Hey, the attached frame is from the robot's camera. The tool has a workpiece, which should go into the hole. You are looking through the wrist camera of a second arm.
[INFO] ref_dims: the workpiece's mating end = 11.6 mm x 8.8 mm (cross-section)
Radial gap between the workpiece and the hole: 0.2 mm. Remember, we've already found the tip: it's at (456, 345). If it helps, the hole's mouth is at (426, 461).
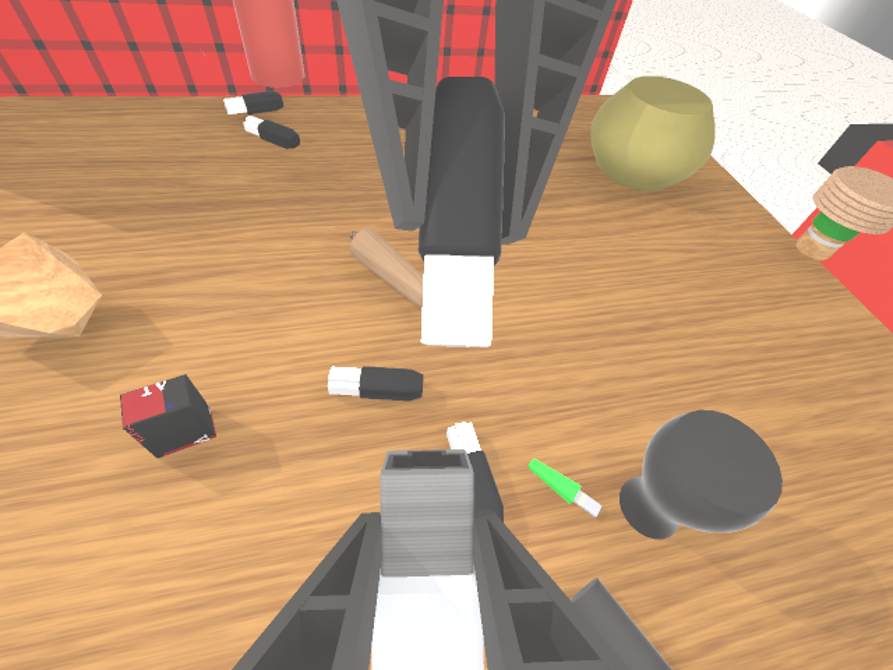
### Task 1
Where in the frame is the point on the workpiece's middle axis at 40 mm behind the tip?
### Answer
(464, 121)
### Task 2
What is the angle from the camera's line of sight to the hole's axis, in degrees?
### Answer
73 deg
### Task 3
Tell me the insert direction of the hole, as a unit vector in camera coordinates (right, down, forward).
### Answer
[0.01, 1.00, 0.01]
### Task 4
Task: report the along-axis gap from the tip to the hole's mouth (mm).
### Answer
20 mm
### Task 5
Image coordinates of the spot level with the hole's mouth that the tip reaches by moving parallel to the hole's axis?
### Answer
(457, 461)
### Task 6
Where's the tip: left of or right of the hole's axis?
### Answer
right
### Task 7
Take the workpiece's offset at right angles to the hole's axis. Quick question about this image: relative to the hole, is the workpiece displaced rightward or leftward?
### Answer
It's displaced rightward.
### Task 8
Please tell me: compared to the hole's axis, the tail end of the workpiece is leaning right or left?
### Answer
right
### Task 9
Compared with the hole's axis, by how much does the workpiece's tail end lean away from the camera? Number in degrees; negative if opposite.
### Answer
+4
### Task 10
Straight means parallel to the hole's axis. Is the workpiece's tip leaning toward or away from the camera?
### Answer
It's leaning toward the camera.
